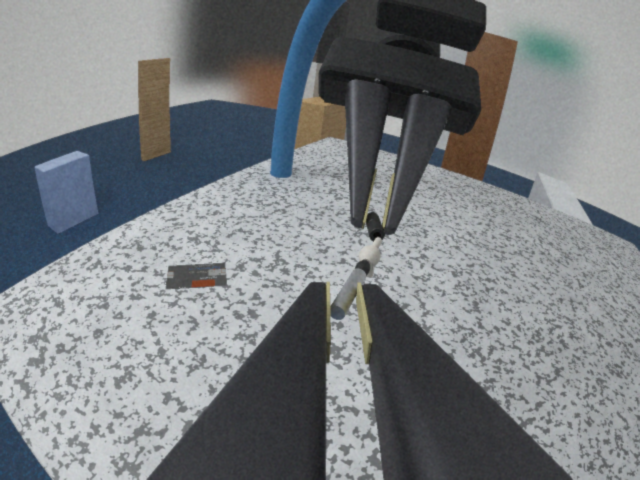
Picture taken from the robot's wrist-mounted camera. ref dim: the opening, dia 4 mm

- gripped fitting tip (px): [378, 240]
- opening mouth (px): [377, 235]
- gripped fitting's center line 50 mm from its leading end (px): [345, 297]
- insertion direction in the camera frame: [0.01, -0.46, 0.89]
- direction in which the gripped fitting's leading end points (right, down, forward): [0.37, -0.44, 0.82]
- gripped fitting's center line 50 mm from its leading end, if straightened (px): [395, 300]
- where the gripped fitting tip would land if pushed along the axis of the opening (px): [376, 232]

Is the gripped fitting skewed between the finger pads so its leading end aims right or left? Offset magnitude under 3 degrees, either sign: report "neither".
right

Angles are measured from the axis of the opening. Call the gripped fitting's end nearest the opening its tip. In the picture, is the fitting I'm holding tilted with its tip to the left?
No

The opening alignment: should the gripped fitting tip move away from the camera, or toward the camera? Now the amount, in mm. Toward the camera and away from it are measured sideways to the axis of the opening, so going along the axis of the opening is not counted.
away, 2.0 mm

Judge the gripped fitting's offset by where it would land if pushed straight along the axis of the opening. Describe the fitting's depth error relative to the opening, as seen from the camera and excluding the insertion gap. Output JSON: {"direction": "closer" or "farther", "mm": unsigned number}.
{"direction": "closer", "mm": 2.0}
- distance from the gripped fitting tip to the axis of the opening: 2.0 mm
